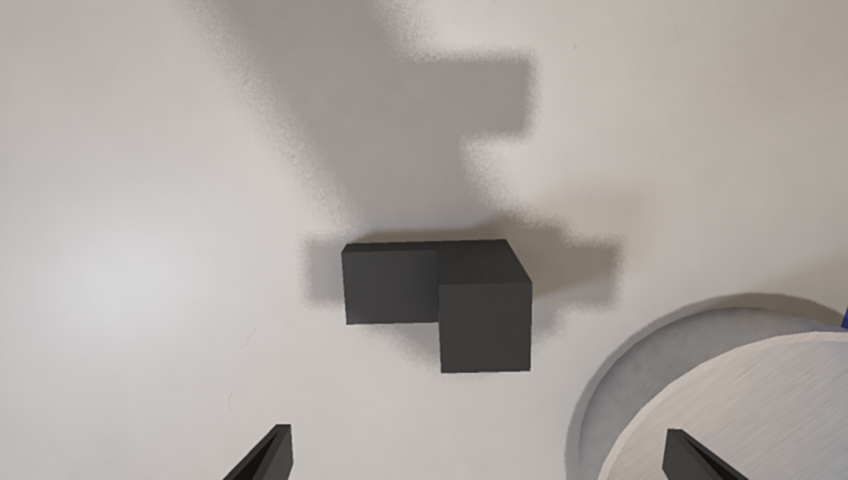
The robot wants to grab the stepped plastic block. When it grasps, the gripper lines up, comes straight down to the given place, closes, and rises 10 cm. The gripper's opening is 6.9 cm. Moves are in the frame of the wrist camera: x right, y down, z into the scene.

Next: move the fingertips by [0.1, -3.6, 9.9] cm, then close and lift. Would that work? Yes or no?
No
